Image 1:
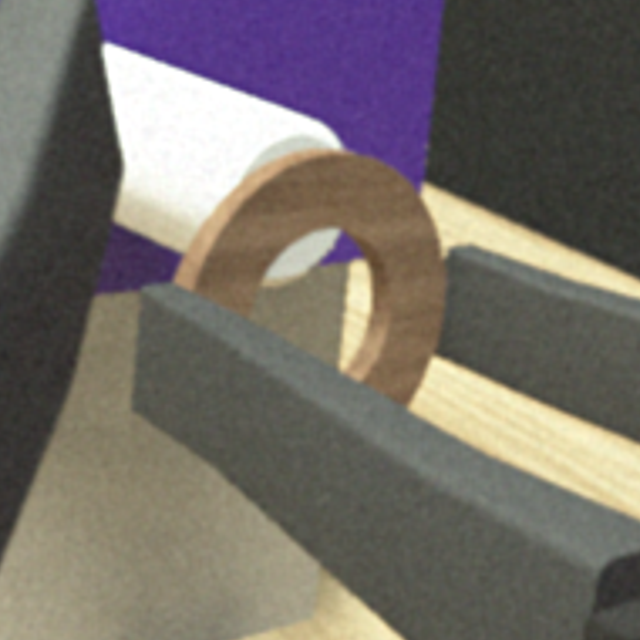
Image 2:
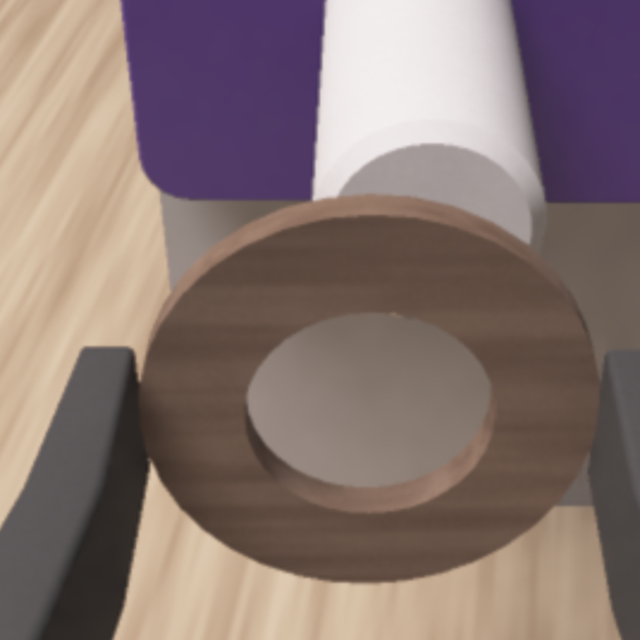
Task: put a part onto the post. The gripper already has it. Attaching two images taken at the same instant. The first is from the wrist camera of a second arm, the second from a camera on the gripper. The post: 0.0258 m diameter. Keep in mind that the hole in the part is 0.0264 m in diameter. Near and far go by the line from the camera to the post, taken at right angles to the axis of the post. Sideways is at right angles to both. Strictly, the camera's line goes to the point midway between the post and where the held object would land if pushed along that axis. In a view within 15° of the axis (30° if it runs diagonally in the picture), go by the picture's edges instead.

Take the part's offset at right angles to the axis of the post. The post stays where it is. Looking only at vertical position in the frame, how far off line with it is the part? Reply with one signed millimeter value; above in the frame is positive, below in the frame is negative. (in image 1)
-13.5 mm
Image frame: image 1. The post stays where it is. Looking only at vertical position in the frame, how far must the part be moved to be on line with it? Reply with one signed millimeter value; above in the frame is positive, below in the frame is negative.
+13.5 mm
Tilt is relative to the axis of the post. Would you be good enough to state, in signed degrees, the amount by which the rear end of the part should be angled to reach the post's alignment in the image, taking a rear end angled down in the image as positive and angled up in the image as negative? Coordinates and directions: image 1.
+4°
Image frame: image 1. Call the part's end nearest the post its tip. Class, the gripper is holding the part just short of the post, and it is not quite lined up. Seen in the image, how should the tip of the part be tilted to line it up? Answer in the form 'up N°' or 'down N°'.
up 4°
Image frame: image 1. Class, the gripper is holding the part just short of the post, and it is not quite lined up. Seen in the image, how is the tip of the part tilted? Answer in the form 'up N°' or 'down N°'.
down 4°
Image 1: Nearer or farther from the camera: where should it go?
farther
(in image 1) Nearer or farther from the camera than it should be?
nearer
